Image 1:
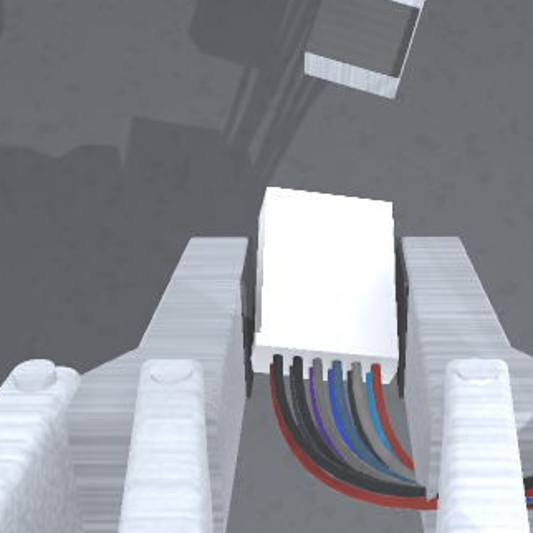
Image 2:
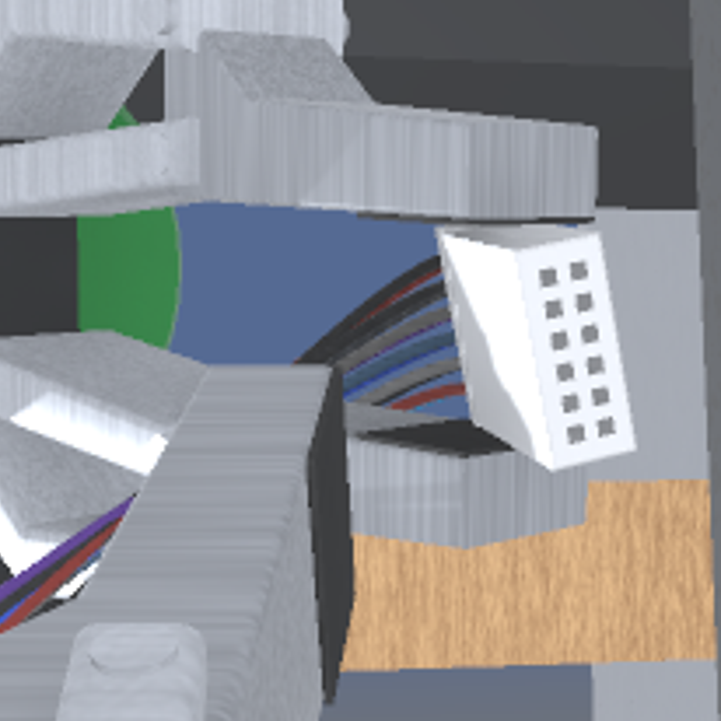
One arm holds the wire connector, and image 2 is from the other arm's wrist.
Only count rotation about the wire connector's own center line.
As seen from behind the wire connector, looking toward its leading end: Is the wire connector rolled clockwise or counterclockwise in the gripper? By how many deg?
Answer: Clockwise, 12°
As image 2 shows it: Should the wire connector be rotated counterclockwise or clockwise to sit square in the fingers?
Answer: Clockwise
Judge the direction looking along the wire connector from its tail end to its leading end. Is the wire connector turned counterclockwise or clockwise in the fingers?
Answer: Clockwise
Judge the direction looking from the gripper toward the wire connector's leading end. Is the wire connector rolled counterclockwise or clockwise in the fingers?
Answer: Clockwise
